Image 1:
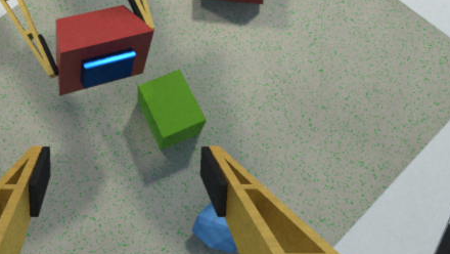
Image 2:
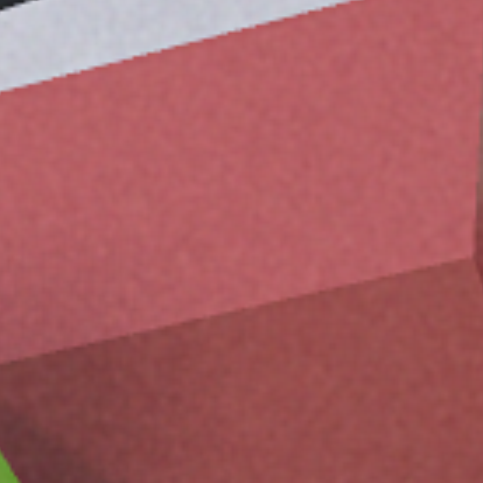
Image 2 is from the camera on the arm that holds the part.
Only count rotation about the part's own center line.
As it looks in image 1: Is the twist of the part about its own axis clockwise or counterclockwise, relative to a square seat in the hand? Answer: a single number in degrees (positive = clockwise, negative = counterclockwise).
18.3
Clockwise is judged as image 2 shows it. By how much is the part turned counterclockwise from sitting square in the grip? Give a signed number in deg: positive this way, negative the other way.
18.3
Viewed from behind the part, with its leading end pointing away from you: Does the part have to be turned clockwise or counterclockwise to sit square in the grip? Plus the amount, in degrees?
Clockwise, 18.3°
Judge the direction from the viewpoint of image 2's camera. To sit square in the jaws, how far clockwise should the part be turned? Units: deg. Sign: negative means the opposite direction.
18.3
